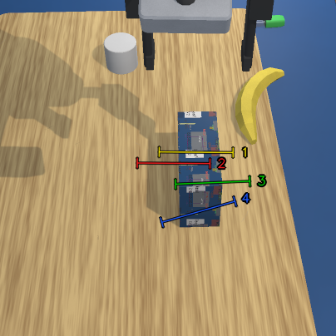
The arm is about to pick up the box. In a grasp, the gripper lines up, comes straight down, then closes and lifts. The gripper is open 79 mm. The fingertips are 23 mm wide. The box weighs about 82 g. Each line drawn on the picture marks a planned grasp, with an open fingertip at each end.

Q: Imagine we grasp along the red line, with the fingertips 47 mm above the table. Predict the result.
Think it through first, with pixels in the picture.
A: Open fingertips: [137, 162] and [209, 163]
Way in: a finger hits the box at [211, 157].
Answer: A finger hits the box on the way in.
